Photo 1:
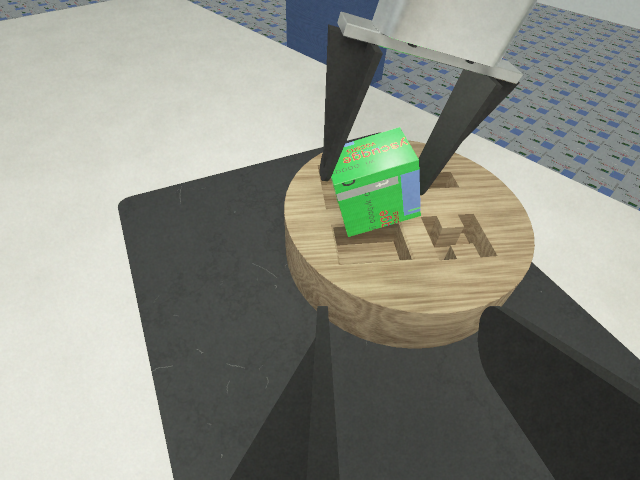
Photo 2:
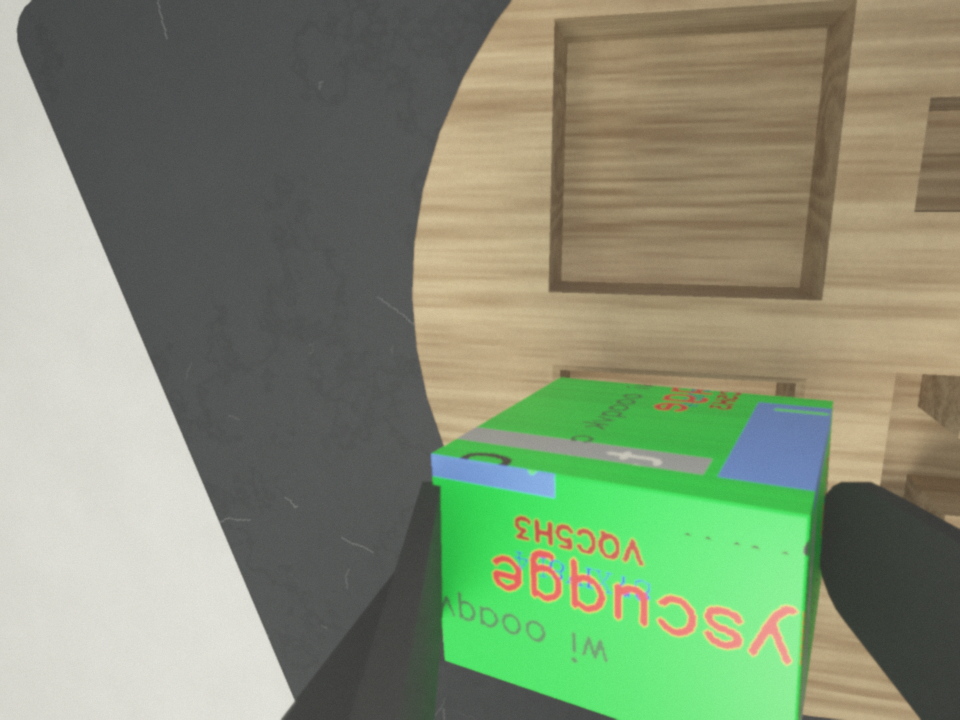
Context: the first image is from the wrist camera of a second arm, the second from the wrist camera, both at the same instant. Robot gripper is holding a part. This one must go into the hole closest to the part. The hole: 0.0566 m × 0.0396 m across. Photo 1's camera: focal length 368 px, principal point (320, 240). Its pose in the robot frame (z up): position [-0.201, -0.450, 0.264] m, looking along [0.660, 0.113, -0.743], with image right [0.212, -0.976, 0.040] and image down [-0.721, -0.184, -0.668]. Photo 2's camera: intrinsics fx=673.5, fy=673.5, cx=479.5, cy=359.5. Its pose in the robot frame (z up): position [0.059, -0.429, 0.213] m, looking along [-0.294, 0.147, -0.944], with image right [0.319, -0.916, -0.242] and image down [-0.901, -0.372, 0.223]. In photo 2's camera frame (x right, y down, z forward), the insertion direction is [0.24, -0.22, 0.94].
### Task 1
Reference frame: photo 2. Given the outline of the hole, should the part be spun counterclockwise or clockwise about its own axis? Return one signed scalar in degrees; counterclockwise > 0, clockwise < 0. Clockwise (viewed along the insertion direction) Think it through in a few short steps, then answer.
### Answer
Across its leading end, its midline runs from (562, 455) to (827, 494)
Matched to the hole, that would run from (562, 450) to (826, 501)
So it's rolled about 3° counterclockwise
Answer: -3

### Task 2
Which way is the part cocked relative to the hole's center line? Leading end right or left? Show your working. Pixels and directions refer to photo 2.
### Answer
Leading end at (682, 473)
50 mm back along its center line: (599, 593)
If it were straight, that would be at (696, 609)
The difference has a component of 96.3 px left
At about 7.14 px/mm, that's 96.3 / 7.14 = 13.5 mm
Its rear end leans asin(13.5 / 50) = 16° that way, so its leading end points right
Answer: right

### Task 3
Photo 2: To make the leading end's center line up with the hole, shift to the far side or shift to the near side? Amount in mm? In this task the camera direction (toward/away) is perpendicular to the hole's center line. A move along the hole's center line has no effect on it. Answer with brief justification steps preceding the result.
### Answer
Photo 2: leading end at (682, 473), hole at (668, 453)
Photo 1: leading end at (377, 209), hole at (371, 241)
Let g be the gap along the axis, d the offset away from photo 2's camera, and s the offset to the right in photo 2
s ≈ 2.6 mm
In photo 2 it looks 4.2 mm out along the axis: 0.35 g + 0.94 d - 0.02 s = 4.2
In photo 1 it looks 24.7 mm out along the axis: 0.68 g - 0.64 d + 0.36 s = 24.7
Solving: g = 29.0 mm, d = -6.3 mm
Answer: far side, 6.3 mm

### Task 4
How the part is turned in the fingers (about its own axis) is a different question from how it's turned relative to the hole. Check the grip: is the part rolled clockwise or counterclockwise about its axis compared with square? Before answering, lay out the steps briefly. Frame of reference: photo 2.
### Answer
Across its leading end, its midline runs from (562, 455) to (827, 494)
Square in the fingers, that would run from (562, 449) to (826, 502)
So it's rolled about 3° counterclockwise
Answer: counterclockwise

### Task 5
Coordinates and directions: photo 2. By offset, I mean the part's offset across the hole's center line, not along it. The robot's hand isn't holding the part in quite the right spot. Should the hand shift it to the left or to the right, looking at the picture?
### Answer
It should shift it to the left.

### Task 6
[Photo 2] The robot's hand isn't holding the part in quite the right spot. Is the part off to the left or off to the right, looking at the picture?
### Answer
It's off to the right.

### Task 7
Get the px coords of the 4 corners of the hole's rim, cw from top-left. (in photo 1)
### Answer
(333, 225), (399, 221), (412, 257), (340, 263)

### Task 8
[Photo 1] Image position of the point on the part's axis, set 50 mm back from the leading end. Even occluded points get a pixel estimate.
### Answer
(368, 157)

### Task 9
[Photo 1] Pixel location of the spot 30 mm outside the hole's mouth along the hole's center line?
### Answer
(377, 214)

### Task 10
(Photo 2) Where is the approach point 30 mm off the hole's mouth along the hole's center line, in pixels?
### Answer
(671, 503)

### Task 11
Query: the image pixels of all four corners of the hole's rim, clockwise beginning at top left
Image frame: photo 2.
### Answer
(559, 371), (797, 385), (780, 537), (555, 513)

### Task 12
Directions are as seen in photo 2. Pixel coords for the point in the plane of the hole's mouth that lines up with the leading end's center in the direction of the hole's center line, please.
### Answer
(677, 429)

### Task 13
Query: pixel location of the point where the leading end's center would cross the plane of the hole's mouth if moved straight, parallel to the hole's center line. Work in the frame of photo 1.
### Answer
(371, 235)
